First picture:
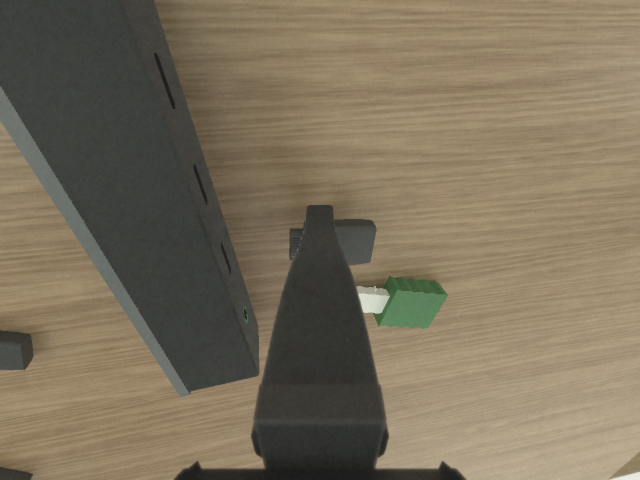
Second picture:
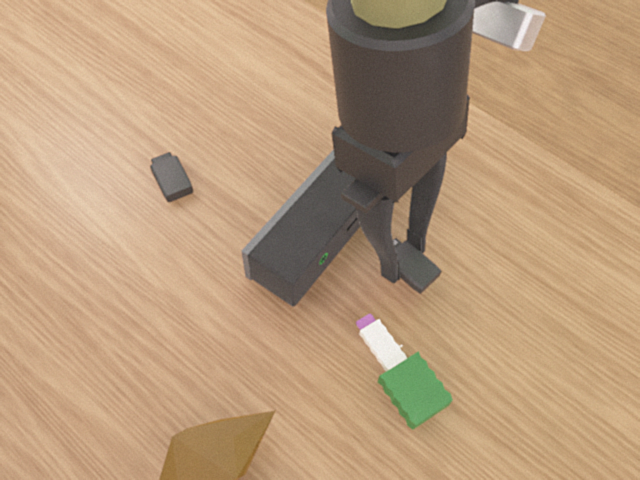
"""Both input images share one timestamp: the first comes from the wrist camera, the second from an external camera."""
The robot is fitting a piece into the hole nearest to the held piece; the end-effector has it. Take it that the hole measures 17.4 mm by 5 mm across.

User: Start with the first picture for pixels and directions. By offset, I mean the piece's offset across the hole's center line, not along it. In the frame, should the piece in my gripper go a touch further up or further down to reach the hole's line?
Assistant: down
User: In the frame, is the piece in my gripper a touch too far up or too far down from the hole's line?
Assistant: up
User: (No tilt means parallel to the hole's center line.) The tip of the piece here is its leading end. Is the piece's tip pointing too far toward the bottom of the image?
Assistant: No
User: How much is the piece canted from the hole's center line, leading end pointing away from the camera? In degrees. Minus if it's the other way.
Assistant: -6
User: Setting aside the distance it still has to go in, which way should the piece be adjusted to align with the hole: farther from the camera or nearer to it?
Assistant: Nearer
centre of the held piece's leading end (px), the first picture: [289, 244]
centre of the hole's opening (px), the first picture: [226, 258]
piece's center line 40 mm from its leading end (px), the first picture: [367, 241]
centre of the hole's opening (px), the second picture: [353, 222]
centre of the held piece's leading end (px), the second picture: [388, 245]
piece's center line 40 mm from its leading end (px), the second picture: [429, 281]
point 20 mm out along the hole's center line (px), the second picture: [376, 236]
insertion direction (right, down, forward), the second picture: [-0.81, -0.52, 0.27]
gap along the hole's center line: 31 mm
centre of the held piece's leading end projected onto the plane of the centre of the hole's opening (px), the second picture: [353, 223]
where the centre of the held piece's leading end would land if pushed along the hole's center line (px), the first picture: [226, 256]
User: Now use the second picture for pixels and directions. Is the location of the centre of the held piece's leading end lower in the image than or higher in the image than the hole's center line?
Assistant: lower
